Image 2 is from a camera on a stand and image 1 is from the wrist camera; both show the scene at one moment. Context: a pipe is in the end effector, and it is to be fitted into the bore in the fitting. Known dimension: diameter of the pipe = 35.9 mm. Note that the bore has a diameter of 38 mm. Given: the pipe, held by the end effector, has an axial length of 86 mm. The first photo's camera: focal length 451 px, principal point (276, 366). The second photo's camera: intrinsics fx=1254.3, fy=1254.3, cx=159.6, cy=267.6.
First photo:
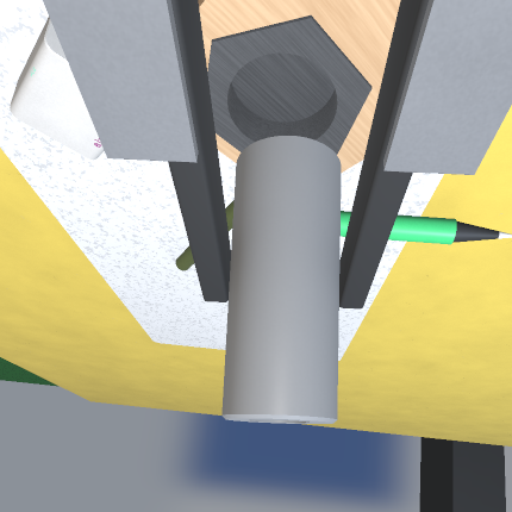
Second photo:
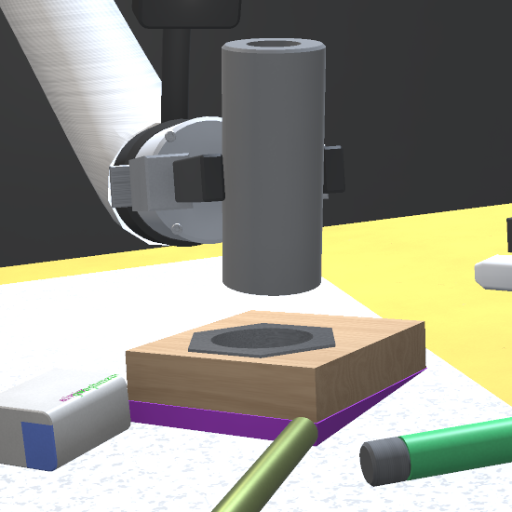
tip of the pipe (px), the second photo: (271, 280)
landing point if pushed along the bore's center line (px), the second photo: (274, 339)
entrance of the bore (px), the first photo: (282, 106)
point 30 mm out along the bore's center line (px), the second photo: (258, 257)
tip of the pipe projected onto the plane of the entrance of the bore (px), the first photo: (290, 120)
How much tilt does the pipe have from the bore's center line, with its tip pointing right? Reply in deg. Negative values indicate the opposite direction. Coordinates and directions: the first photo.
-1
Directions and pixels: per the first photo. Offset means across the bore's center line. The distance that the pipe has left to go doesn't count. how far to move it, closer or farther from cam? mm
closer, 5.6 mm
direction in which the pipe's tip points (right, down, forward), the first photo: [0.04, -0.99, 0.16]
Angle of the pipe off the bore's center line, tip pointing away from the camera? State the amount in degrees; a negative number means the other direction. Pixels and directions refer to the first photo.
-9
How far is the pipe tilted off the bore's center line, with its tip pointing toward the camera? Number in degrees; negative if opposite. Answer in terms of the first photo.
9
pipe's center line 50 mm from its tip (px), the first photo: (283, 311)
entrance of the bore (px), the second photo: (261, 337)
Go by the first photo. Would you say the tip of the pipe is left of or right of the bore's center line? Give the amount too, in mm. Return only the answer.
right, 3.3 mm
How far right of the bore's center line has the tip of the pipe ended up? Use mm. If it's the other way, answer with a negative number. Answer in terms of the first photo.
3.3
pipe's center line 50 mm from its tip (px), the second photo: (272, 145)
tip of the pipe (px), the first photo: (288, 170)
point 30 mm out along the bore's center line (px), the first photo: (278, 176)
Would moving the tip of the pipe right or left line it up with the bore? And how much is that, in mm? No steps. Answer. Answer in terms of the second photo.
left, 4.5 mm
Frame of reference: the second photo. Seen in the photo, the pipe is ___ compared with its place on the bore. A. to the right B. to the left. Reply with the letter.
A
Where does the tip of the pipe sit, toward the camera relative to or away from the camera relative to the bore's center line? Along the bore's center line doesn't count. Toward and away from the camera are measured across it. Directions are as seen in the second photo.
toward
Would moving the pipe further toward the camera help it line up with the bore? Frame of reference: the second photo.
No
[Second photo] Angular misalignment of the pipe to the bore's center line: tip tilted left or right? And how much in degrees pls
left, 3 deg
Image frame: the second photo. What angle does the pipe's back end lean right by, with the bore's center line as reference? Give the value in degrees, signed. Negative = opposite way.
3
